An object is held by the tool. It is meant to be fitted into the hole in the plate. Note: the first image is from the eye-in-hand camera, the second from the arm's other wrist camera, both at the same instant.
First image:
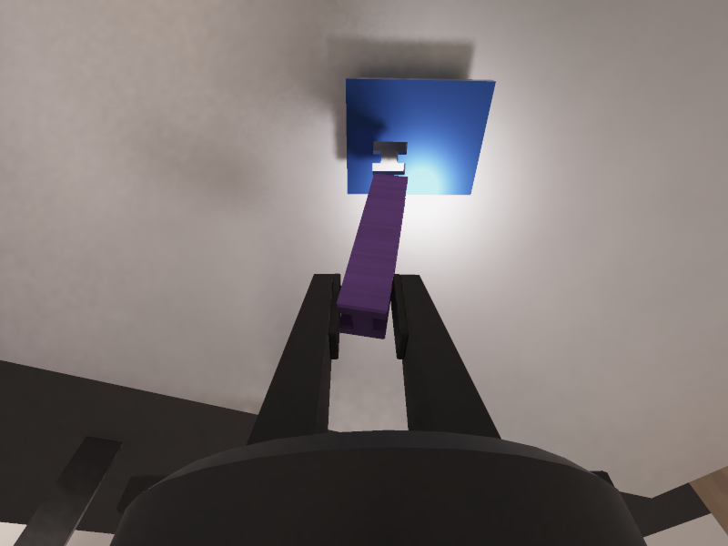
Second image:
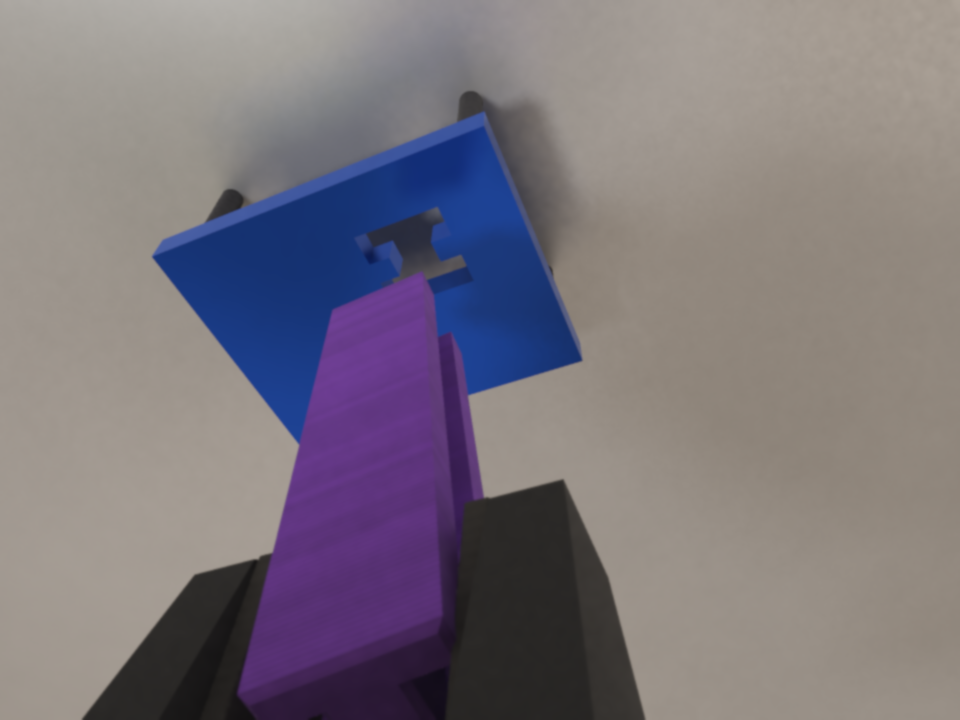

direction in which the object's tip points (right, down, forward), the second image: [-0.09, -0.41, 0.91]
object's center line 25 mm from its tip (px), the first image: (382, 222)
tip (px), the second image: (398, 330)
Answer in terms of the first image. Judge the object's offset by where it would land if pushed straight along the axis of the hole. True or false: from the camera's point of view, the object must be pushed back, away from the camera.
False
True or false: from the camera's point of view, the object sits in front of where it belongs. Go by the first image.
False
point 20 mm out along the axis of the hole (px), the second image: (406, 320)
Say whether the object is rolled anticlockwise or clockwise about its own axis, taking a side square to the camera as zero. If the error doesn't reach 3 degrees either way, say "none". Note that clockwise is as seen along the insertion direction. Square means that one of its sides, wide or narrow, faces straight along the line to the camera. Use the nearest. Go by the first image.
anticlockwise
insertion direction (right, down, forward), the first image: [-0.02, -0.59, 0.81]
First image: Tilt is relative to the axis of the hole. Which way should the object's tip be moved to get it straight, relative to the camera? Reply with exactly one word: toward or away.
away
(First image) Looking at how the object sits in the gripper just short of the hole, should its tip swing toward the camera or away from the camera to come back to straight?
Its tip should swing 8° away from the camera.
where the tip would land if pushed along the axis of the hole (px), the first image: (385, 167)
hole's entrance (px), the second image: (415, 259)
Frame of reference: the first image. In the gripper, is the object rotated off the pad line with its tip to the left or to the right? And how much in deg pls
right, 11 degrees
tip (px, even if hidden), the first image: (390, 189)
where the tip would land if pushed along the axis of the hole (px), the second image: (413, 237)
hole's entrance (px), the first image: (389, 158)
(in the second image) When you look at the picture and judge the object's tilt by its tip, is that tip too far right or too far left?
The tip is too far left.
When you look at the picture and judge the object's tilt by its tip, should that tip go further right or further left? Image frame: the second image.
The tip should go further right.
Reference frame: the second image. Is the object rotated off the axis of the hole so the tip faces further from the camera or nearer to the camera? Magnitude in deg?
further, 15 degrees
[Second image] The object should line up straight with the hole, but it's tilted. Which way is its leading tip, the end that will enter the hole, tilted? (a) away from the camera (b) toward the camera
a
